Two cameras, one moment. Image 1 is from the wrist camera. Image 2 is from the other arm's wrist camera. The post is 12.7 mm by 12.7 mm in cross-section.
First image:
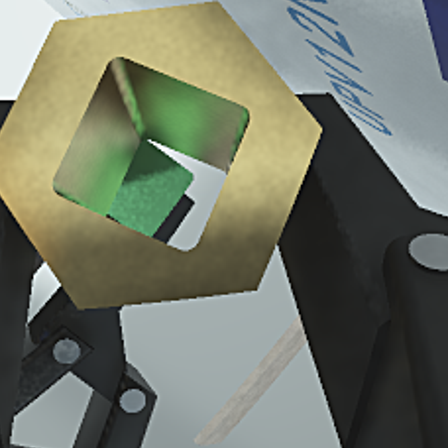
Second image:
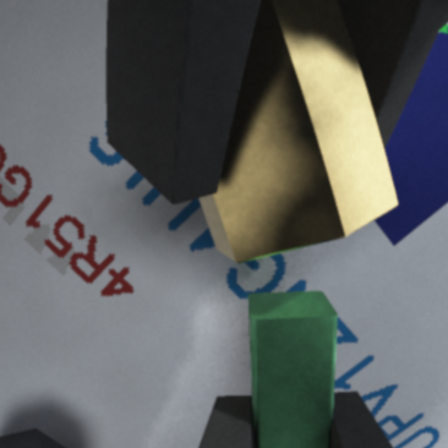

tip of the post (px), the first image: (139, 185)
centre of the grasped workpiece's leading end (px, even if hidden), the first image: (166, 198)
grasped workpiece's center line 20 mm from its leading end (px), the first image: (161, 181)
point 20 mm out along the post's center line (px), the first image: (164, 195)
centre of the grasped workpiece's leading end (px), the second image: (304, 228)
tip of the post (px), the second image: (290, 303)
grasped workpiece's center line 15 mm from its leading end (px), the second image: (274, 132)
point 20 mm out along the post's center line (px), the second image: (289, 174)
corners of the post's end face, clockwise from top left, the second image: (247, 293), (322, 290), (338, 315), (251, 319)
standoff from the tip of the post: 11.8 mm
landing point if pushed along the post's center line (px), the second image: (303, 302)
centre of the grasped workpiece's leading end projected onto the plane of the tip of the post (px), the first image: (151, 192)

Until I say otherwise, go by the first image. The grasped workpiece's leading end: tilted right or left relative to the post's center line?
right

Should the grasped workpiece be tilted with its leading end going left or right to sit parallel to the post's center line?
left

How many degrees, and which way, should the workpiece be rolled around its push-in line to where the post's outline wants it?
12° clockwise.

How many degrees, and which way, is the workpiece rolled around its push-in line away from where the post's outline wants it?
12° counterclockwise.

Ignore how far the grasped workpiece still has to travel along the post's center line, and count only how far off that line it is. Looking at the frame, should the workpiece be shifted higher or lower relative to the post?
Higher

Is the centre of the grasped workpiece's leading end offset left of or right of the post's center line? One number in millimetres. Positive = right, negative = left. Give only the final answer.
1.9

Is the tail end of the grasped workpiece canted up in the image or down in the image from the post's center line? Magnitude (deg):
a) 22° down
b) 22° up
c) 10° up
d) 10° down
c
